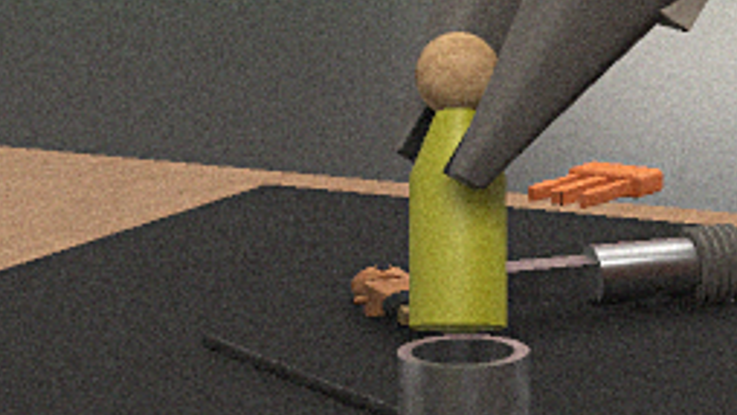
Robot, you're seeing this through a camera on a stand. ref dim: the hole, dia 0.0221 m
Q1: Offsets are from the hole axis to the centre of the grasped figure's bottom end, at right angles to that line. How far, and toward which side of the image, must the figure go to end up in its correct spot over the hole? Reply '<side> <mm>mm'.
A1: right 1.2mm
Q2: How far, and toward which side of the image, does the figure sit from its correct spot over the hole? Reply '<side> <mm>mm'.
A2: left 1.2mm
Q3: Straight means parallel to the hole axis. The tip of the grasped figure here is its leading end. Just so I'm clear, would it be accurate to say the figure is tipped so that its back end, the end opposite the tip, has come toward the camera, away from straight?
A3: No
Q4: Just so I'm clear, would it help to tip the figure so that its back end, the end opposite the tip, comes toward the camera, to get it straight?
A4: Yes
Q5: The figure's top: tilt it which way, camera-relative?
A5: Toward the camera.
